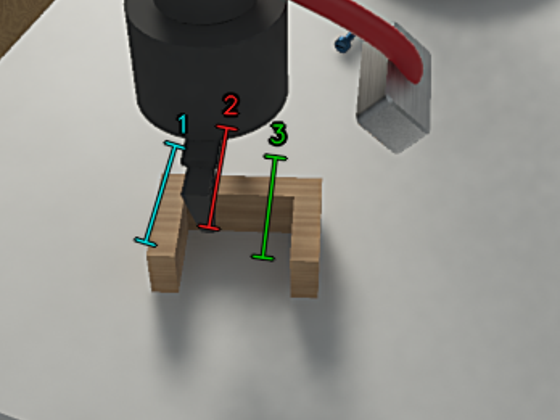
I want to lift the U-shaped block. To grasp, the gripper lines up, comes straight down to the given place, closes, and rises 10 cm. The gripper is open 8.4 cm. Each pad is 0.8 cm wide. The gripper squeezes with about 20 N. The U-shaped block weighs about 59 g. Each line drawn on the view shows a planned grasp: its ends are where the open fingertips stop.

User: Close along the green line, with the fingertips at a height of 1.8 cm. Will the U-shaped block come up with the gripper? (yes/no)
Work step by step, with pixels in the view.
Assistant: Open fingertips: [262, 257] and [275, 157]
Way in: clear.
The fingers overlap it by 1.3 cm from their tips.
Width at the pads: 1.5 cm
Once gripped, the pads press on it head-on.
Weight: about 59 g
Center of mass: [239, 224], 2.4 cm horizontally from the middle of where it's gripped
The pads can hold that.
Answer: yes
